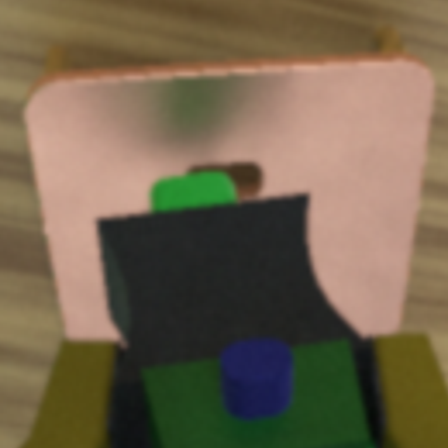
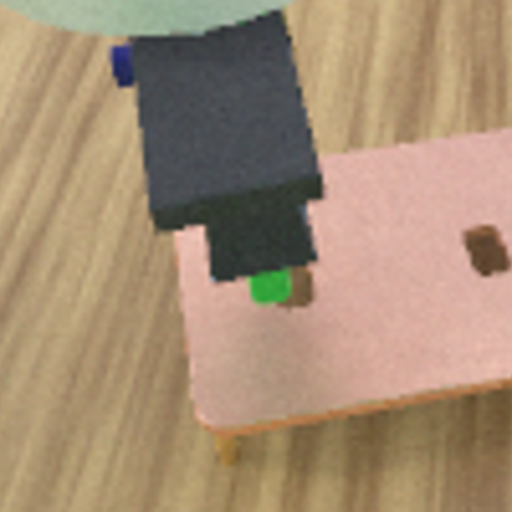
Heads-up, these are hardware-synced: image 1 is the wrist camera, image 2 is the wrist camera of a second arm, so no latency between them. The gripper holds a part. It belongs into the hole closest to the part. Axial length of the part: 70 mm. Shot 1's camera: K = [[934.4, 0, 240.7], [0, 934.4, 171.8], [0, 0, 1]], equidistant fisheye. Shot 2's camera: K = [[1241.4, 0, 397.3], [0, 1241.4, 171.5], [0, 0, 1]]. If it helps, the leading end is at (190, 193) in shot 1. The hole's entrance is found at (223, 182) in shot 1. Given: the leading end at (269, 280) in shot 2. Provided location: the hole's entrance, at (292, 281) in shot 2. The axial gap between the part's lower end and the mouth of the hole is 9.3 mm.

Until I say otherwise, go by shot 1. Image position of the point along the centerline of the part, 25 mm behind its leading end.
(212, 283)
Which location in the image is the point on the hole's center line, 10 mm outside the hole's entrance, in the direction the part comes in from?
(227, 216)
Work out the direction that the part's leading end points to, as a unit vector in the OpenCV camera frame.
[-0.18, -0.55, 0.81]
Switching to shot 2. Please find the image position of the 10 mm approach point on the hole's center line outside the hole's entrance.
(290, 252)
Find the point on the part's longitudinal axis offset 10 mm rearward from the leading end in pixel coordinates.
(262, 247)
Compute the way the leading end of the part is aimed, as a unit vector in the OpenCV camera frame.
[0.09, 0.76, 0.64]
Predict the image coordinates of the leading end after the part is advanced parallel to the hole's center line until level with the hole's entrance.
(272, 308)
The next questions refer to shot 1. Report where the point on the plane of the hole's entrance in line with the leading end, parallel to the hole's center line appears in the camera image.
(187, 161)
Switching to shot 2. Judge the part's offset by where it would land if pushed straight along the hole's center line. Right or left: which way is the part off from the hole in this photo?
It's off to the left.
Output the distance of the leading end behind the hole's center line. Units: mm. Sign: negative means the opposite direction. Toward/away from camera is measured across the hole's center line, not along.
-7.0
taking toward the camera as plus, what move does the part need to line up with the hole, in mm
-7.0 mm
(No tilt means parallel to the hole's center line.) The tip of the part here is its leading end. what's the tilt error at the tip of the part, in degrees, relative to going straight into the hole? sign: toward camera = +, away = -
+5°
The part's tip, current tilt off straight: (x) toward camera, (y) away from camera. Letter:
x
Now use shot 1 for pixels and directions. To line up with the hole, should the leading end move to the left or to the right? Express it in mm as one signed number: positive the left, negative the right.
-6.4
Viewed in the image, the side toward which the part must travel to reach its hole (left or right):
Right
